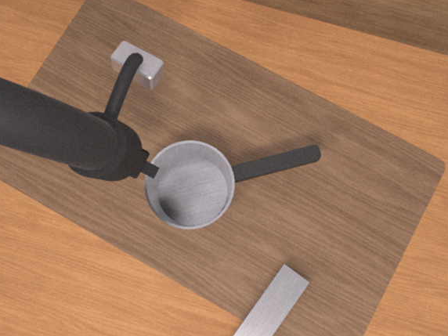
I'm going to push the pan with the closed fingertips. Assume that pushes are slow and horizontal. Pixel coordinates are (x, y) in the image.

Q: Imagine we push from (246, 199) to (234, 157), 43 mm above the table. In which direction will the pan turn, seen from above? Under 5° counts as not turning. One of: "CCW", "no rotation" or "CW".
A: CCW

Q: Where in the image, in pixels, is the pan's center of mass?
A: (197, 187)

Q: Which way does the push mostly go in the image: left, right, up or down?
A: up
